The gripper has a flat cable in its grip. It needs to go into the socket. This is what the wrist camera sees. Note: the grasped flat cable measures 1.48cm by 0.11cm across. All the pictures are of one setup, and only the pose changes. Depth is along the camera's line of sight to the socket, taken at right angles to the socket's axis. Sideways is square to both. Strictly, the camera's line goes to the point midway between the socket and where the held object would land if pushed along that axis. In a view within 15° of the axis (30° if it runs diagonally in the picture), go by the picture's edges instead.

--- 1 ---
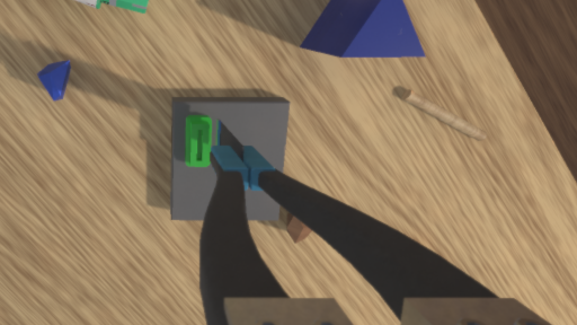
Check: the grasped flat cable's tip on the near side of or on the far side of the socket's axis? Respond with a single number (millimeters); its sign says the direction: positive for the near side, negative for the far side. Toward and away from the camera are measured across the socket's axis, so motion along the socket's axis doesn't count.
3
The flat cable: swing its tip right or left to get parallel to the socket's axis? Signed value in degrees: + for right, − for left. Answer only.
2
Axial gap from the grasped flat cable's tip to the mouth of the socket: 2 mm

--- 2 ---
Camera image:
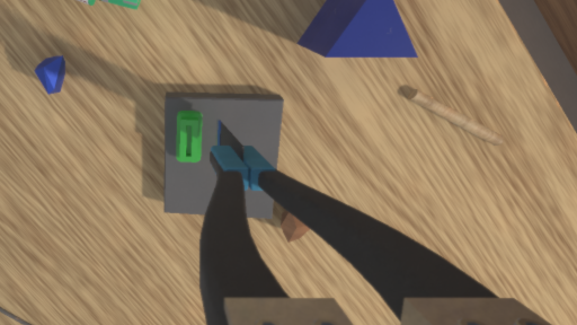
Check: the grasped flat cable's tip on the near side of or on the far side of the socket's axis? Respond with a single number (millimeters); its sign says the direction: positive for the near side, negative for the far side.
4
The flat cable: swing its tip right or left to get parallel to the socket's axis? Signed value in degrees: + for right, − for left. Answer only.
7
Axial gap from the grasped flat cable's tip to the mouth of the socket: 2 mm

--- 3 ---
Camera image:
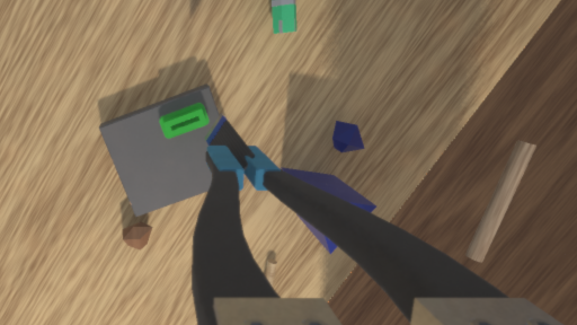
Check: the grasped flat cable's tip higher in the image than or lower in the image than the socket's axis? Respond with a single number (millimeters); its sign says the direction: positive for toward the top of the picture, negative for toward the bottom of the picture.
4
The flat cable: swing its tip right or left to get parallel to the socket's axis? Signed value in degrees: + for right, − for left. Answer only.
3
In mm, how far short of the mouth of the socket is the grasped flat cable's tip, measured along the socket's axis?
Can't tell exactly when looking along the axis: roughly 11 to 34 mm. A side view would settle it.

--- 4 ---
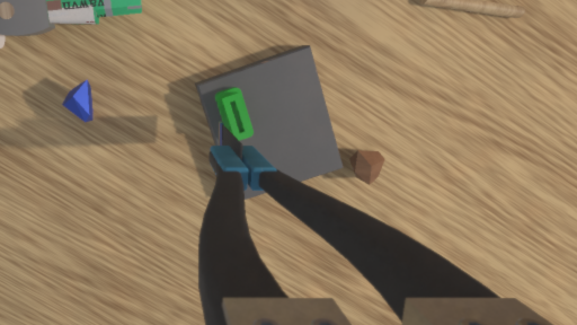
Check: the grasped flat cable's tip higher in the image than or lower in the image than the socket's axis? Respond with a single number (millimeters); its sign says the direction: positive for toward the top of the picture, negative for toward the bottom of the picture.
-9
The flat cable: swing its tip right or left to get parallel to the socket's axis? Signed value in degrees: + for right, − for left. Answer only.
-1
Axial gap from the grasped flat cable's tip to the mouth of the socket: 2 mm

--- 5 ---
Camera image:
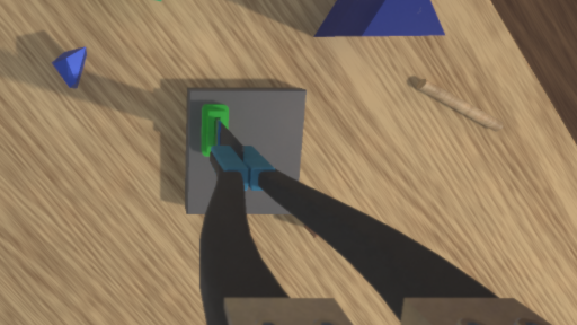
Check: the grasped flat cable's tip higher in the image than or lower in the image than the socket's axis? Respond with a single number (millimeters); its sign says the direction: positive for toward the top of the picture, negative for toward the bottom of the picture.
0
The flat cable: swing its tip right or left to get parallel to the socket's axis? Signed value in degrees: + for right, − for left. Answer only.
0
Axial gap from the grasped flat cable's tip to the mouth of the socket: 1 mm

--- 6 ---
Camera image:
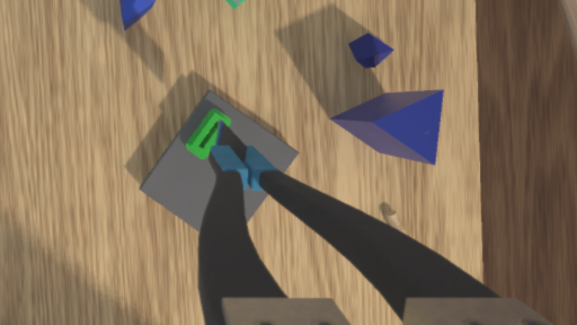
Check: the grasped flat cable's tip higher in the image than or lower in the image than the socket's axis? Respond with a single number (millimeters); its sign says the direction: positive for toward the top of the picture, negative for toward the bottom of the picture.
2
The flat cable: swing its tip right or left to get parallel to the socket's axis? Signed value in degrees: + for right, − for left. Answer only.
3
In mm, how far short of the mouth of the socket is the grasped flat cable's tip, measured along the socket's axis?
Can't tell exactly when looking along the axis: roughly 0 to 22 mm. A side view would settle it.

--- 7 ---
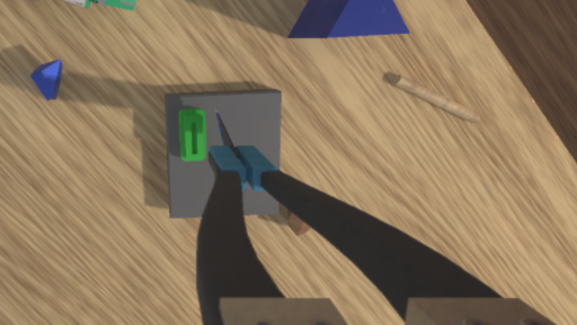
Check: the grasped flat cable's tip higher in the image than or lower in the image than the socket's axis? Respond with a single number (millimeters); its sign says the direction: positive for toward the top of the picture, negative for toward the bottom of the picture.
8
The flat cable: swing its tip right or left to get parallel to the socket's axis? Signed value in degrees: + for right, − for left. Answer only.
0
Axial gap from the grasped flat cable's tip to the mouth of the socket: 3 mm

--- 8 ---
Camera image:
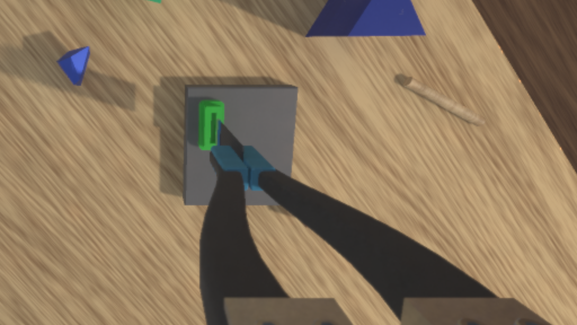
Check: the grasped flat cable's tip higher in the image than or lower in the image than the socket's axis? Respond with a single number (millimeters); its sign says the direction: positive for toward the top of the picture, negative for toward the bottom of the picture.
0
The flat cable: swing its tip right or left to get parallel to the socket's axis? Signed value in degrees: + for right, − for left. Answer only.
0
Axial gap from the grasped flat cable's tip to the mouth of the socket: 12 mm
